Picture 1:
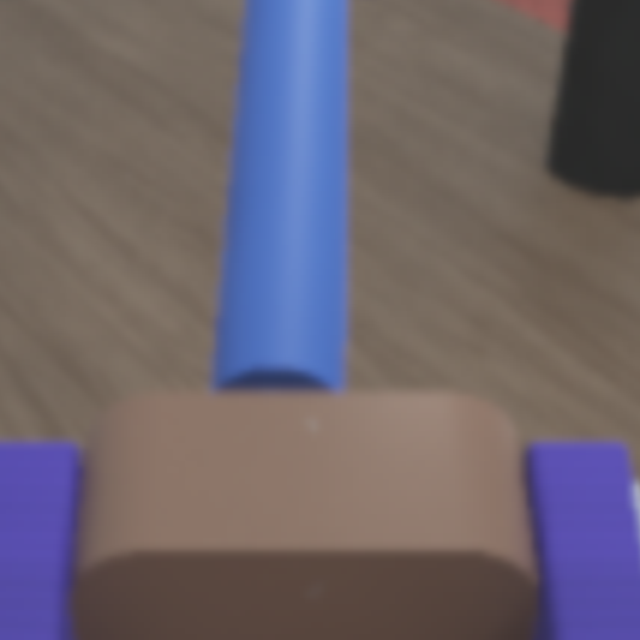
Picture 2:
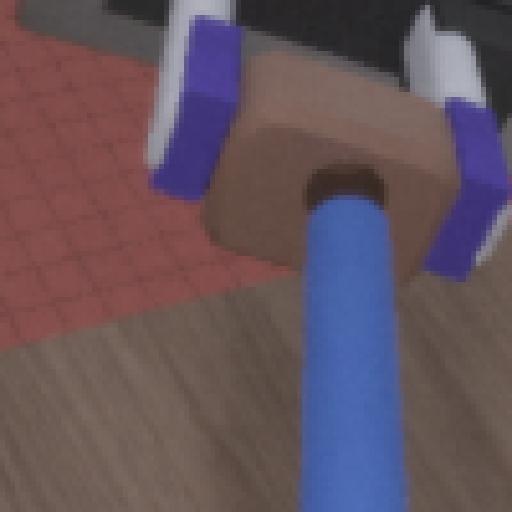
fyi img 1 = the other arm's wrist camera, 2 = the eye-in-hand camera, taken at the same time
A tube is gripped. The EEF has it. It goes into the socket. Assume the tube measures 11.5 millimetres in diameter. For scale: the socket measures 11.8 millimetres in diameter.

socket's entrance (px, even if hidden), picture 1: (285, 463)
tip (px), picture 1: (276, 414)
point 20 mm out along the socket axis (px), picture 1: (284, 300)
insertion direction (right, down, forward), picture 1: [0.00, 0.71, -0.71]
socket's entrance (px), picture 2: (345, 196)
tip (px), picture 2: (348, 232)
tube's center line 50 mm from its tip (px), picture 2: (353, 458)
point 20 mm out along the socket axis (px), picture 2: (350, 275)
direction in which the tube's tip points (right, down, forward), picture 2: [0.01, -0.71, 0.70]
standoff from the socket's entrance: 0.70 cm
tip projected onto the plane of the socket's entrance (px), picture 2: (346, 206)
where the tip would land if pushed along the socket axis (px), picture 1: (276, 475)
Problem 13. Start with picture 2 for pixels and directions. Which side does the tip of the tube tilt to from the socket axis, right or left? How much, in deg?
right, 1°
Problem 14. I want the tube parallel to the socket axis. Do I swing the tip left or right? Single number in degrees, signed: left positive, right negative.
1
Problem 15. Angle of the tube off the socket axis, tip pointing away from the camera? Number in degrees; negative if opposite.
3
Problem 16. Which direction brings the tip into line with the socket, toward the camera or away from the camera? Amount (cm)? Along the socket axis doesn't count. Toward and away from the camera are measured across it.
toward, 0.16 cm
